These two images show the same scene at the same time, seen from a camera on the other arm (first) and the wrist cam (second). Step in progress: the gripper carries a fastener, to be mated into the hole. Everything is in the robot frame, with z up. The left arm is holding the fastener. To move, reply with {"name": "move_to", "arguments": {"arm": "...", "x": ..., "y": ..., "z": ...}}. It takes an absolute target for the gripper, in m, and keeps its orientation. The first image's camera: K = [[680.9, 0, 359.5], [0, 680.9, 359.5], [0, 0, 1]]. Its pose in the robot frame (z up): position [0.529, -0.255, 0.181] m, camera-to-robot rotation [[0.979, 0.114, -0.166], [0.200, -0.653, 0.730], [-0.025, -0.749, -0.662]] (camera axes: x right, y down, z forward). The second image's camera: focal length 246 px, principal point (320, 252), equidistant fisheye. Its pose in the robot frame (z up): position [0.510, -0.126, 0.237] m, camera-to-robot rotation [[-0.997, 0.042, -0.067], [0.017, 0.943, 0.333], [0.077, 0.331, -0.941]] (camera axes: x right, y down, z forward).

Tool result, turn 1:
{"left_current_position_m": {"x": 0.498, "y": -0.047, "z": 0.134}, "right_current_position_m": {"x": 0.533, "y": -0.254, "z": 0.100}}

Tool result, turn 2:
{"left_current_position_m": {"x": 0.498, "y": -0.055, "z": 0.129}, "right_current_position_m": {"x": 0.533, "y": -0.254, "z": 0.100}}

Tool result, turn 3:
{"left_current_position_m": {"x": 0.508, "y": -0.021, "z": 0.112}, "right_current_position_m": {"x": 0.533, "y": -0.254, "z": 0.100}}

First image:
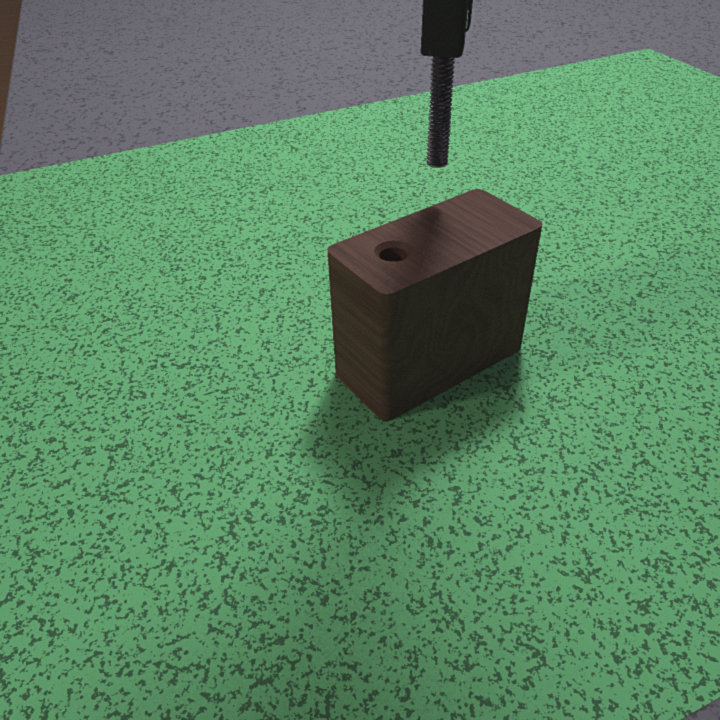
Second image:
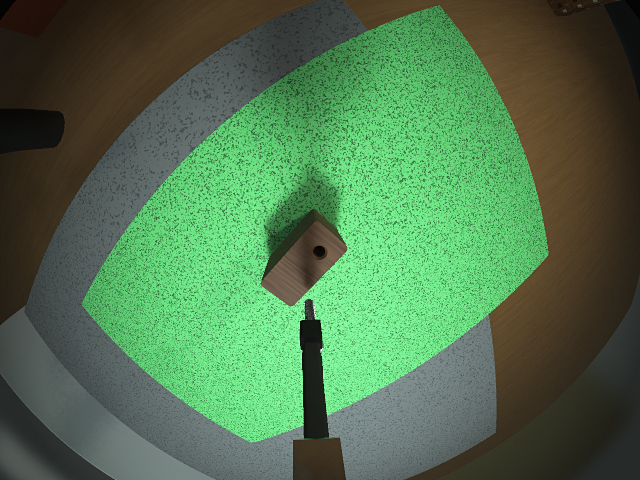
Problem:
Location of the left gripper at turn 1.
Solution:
{"x": 0.498, "y": -0.047, "z": 0.134}
